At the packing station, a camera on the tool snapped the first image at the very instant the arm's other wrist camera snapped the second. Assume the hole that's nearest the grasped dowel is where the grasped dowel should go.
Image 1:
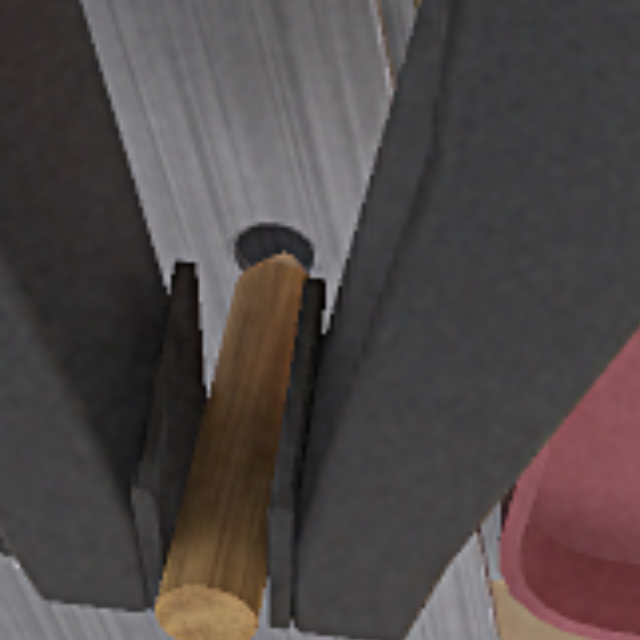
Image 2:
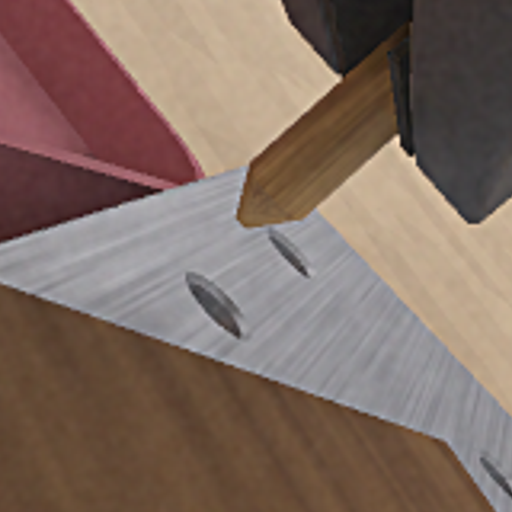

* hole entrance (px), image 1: [272, 260]
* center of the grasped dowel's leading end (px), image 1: [286, 260]
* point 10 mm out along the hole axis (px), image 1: [259, 329]
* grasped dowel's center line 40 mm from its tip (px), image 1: [209, 604]
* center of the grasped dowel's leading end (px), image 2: [241, 222]
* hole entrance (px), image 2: [219, 306]
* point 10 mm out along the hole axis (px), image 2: [288, 240]
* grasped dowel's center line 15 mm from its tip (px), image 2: [352, 122]
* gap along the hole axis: 9.6 mm
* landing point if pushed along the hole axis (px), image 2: [171, 288]
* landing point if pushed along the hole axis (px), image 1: [298, 194]
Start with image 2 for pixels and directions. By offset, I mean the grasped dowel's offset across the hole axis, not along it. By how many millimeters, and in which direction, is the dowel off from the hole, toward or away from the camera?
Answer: 7.7 mm toward the camera
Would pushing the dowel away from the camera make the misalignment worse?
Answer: No
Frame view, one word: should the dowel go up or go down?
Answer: down
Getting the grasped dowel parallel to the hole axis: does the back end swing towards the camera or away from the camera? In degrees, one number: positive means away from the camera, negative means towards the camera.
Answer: 0
